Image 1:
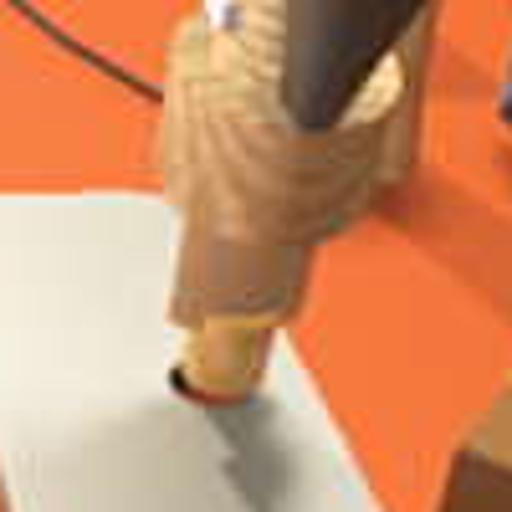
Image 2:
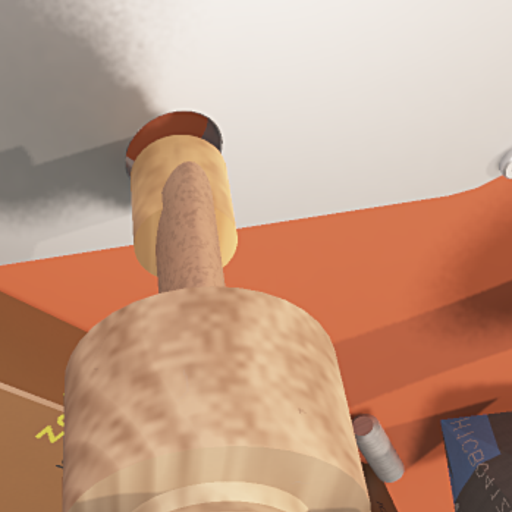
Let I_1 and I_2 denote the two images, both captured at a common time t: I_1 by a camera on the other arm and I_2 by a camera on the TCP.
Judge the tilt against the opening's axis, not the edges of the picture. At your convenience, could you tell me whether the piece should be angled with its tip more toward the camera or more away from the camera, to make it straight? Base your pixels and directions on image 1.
Toward

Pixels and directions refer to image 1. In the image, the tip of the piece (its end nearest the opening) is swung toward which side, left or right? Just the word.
left

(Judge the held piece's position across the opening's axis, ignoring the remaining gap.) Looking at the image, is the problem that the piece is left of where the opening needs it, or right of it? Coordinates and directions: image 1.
It's right of it.

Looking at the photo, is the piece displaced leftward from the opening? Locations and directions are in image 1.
No

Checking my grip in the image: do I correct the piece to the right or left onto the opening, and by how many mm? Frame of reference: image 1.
Left, 1.4 mm

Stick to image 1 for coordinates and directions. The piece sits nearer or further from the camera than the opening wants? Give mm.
Further, 0.6 mm.

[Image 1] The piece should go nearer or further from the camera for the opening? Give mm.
Nearer, 0.6 mm.

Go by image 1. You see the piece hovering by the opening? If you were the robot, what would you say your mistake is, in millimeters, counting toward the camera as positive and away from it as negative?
-0.6 mm
